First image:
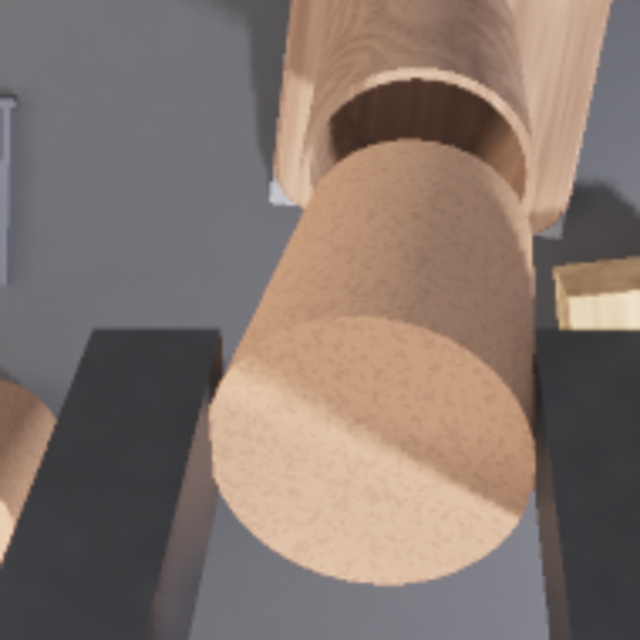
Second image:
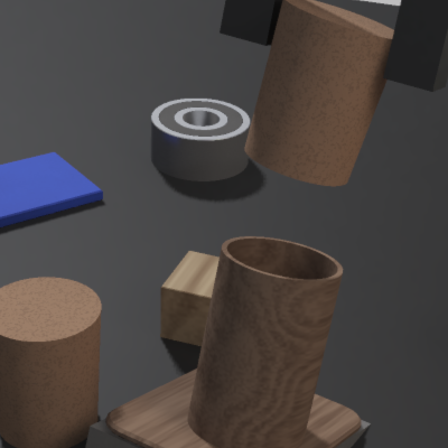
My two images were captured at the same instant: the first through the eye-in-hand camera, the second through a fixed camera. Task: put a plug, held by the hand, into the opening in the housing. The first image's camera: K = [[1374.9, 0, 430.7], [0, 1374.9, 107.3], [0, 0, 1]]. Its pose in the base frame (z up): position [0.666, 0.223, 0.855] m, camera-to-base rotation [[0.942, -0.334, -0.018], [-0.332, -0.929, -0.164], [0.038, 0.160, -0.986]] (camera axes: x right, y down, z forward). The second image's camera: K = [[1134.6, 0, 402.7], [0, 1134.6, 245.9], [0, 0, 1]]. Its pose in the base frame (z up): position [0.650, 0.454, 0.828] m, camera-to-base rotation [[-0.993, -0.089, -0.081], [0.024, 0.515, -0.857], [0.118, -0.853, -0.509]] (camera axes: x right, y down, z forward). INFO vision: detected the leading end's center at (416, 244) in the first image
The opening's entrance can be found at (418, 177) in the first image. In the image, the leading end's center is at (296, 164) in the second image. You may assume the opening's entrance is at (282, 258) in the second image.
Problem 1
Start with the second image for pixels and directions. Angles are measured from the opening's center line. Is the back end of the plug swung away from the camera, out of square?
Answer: No

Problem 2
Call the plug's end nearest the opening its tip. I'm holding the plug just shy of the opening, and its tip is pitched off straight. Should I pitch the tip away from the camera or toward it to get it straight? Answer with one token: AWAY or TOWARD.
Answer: TOWARD

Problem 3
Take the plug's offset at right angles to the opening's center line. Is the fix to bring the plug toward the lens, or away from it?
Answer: Away from the lens, 5 mm.

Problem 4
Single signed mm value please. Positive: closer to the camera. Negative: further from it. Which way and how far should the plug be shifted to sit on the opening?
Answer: -5

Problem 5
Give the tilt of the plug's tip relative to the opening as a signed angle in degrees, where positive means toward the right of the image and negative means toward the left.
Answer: -6°

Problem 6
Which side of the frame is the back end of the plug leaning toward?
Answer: Right

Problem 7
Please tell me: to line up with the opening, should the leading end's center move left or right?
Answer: right
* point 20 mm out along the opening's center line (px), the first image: (416, 247)
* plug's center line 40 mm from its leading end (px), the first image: (371, 448)
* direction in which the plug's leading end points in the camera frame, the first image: [0.10, -0.42, 0.90]
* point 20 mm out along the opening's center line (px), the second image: (297, 190)
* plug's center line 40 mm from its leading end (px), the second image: (342, 22)
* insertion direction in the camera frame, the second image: [-0.23, 0.93, 0.27]
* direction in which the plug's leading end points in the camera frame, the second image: [-0.32, 0.90, 0.29]
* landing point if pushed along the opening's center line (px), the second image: (275, 262)
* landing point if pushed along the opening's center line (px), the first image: (418, 143)
